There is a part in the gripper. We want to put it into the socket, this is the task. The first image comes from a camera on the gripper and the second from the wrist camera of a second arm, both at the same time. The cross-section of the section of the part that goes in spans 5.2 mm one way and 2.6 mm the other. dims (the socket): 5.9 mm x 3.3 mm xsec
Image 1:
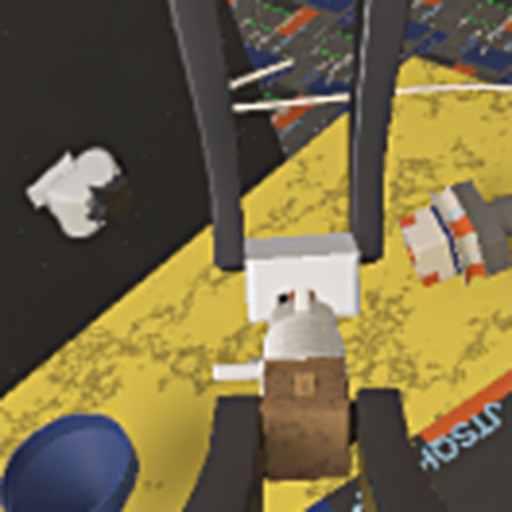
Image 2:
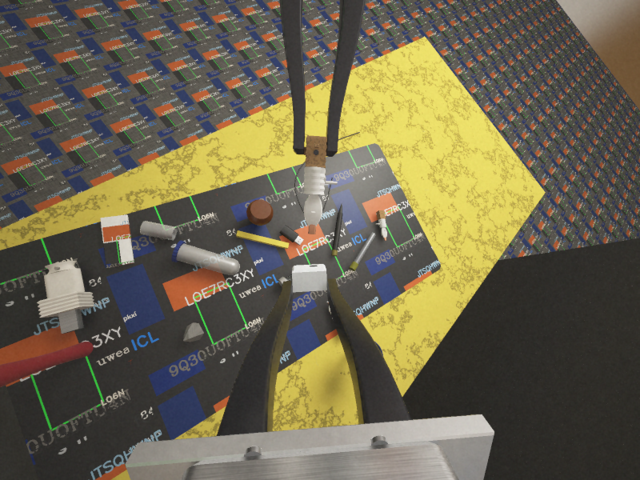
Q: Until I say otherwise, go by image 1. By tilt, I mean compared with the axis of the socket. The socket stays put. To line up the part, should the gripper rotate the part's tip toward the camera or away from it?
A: Rotate the tip 2° toward the camera.
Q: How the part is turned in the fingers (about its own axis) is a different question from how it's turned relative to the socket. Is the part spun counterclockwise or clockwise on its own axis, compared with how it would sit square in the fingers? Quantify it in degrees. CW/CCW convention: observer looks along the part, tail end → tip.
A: Hard to tell from this view: probably between 14 degrees clockwise and 27 degrees counterclockwise. A closer look or another angle would help.
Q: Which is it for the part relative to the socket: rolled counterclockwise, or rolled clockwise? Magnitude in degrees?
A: Can't tell exactly from this view: somewhere between 9 degrees clockwise and 33 degrees counterclockwise. I'd look again from closer, or from another side.
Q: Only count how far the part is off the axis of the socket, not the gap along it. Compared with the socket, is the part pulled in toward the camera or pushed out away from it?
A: Pulled in
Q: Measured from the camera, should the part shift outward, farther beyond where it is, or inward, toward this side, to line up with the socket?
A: Outward
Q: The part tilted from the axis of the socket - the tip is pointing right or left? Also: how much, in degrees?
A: Right, 5 degrees
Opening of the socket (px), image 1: [290, 299]
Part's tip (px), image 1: [302, 294]
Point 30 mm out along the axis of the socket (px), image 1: [304, 356]
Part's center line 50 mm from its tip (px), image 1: [305, 410]
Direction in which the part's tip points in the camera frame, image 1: [-0.07, -0.27, 0.96]
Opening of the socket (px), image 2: [313, 265]
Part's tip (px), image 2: [311, 233]
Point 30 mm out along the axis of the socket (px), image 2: [311, 225]
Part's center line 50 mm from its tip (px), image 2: [315, 157]
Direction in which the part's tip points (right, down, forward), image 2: [-0.05, 0.98, 0.18]
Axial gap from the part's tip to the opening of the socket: 25.9 mm
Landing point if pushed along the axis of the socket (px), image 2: [313, 270]
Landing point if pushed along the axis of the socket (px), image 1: [290, 251]
